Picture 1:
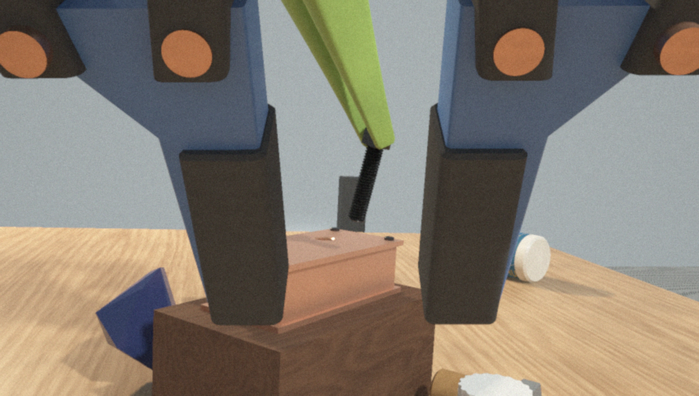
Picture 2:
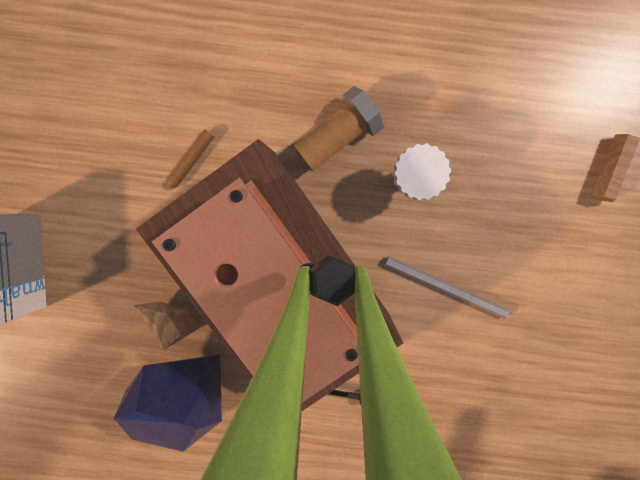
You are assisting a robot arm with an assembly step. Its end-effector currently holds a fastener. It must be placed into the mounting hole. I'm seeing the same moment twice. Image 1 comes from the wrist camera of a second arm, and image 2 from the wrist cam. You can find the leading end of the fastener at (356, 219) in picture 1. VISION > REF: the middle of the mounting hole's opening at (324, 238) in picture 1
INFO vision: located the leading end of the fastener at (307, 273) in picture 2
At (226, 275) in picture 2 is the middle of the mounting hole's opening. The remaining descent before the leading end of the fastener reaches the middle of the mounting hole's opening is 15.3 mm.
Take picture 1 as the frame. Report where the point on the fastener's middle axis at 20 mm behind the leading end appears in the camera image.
(367, 177)

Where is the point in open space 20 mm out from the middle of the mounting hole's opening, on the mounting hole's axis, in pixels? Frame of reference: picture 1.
(326, 199)

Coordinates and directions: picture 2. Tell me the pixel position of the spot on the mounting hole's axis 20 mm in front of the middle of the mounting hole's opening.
(212, 284)

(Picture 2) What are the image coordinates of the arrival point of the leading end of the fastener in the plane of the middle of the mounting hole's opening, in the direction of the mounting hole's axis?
(309, 266)

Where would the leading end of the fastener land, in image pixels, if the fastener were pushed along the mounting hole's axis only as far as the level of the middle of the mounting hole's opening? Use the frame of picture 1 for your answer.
(354, 252)

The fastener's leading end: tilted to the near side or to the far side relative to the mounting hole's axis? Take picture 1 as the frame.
far side

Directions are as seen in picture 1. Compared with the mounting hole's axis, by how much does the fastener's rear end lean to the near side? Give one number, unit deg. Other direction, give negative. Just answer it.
11

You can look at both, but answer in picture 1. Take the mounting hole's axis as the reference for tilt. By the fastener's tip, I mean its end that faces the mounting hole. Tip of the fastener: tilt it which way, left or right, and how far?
11° to the right

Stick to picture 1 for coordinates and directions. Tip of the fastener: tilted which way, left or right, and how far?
11° to the left

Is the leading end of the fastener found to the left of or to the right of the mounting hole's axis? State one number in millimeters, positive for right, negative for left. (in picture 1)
14.6

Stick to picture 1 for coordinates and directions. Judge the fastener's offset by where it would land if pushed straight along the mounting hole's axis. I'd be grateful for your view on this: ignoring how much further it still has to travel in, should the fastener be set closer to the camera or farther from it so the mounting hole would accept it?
farther

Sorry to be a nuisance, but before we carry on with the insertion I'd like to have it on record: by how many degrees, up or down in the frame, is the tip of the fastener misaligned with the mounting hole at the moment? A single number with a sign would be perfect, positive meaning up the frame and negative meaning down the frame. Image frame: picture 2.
-7°

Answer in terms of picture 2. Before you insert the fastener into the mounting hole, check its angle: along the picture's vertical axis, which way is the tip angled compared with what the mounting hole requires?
Down
